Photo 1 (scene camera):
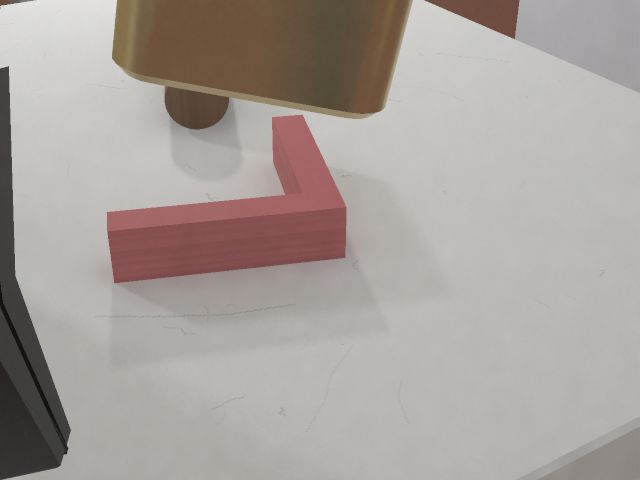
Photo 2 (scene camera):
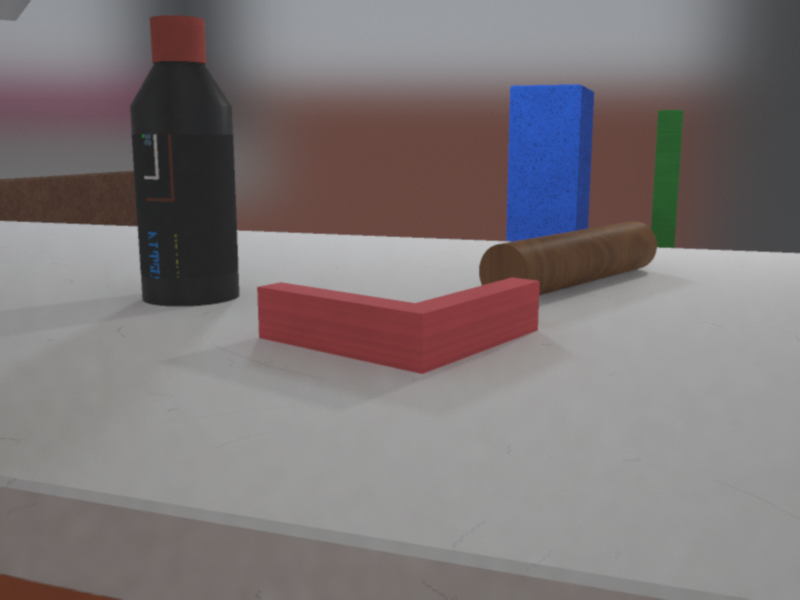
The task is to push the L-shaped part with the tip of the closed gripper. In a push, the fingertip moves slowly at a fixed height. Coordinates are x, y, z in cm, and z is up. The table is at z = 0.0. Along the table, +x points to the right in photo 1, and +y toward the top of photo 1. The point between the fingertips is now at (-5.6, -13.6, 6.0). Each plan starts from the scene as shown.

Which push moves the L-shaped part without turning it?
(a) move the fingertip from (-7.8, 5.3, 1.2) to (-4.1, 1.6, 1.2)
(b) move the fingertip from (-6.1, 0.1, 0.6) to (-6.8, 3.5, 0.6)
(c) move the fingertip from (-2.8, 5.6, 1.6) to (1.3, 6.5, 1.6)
(c)

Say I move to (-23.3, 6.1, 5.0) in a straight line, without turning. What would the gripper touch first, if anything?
The bottle

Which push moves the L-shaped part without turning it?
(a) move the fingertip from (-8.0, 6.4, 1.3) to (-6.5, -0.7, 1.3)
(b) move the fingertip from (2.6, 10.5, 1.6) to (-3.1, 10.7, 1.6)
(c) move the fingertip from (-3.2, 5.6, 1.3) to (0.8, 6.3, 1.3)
(c)
